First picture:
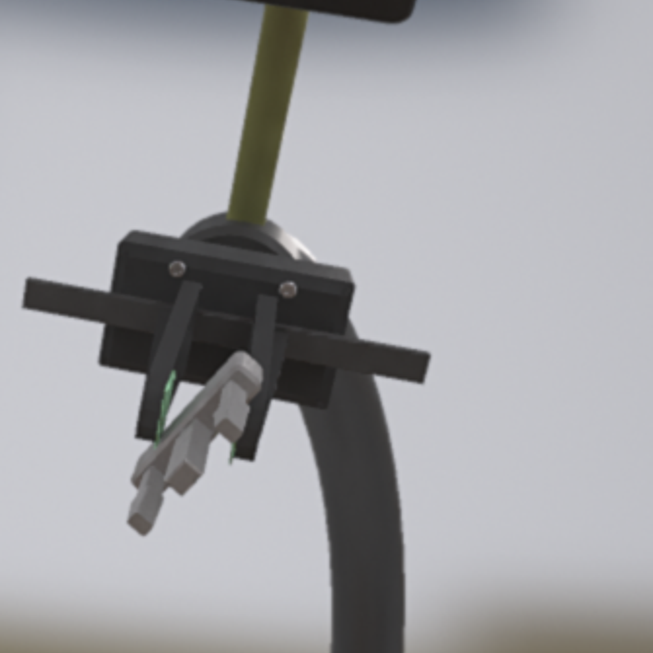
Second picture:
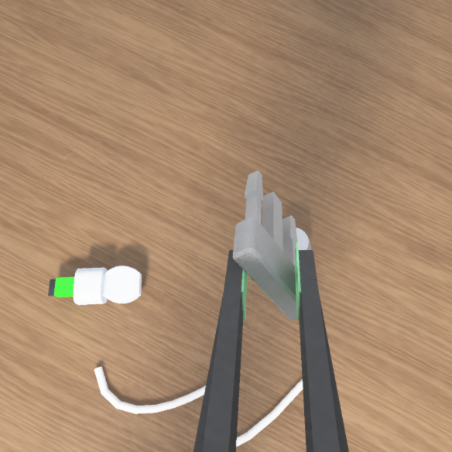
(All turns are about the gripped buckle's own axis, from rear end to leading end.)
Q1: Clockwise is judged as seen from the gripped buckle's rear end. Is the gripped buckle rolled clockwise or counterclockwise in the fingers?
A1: counterclockwise
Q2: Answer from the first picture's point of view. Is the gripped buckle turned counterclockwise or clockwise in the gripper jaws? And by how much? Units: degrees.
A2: clockwise, 31 degrees
